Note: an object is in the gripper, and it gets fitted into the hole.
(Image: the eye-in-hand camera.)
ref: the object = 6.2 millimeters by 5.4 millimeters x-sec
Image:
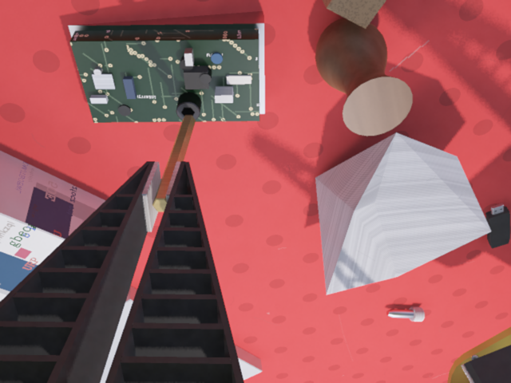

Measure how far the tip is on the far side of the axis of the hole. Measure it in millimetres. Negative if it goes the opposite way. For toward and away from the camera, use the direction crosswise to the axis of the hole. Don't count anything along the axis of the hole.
2.5
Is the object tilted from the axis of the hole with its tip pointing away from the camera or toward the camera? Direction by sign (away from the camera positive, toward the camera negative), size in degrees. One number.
13
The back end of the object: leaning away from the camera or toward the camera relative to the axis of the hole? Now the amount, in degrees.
toward, 13°
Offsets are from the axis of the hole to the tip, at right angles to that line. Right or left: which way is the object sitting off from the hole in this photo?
right
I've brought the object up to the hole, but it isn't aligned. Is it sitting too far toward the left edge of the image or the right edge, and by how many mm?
The right edge, 1.1 mm
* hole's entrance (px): (188, 112)
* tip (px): (189, 120)
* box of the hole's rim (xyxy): [181, 107, 194, 117]
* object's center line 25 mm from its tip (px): (181, 144)
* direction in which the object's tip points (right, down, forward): [0.02, -0.51, 0.86]
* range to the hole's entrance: 24.2 cm
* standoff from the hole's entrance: 2.4 mm
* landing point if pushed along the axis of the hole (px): (189, 117)
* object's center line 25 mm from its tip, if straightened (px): (183, 156)
